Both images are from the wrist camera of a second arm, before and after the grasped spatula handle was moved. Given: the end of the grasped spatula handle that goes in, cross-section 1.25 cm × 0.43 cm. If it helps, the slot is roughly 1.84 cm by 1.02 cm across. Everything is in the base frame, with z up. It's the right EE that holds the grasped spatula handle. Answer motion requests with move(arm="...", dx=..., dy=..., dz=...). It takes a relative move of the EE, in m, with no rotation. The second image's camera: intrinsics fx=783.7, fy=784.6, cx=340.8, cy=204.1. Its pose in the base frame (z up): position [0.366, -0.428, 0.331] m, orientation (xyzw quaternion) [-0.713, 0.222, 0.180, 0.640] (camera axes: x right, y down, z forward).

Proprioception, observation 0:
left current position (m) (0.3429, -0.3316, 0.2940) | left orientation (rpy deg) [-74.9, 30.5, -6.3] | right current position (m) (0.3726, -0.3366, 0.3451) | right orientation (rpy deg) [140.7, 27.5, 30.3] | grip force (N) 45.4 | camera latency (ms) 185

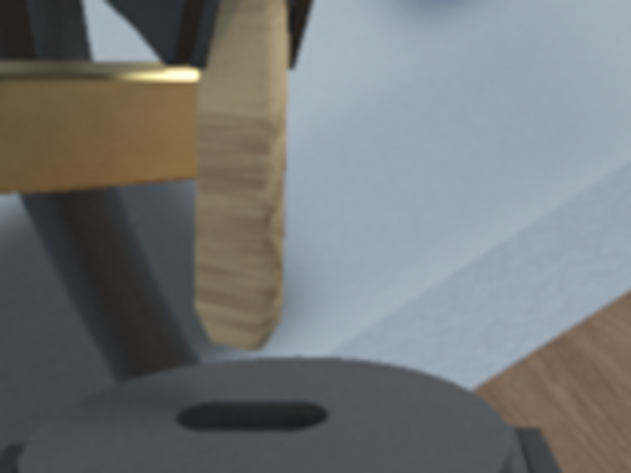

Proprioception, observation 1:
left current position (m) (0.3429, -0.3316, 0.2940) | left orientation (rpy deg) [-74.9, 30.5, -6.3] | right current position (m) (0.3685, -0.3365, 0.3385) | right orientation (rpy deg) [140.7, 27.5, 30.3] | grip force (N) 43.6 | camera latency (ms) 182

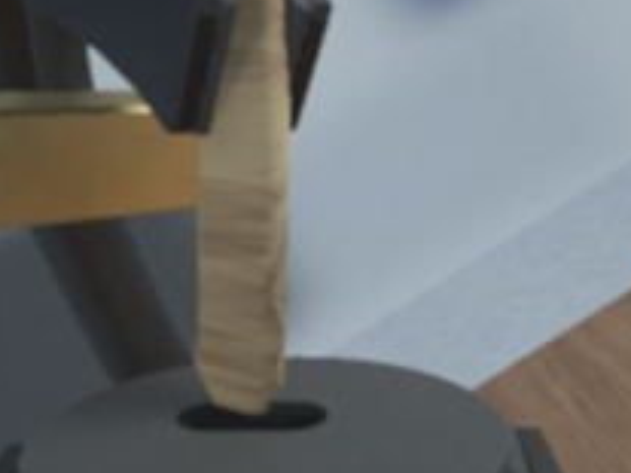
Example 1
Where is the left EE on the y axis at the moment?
-0.3316 m
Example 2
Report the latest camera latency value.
182 ms
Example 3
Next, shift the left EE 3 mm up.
move(arm="left", dx=0.0000, dy=0.0000, dz=0.0030)
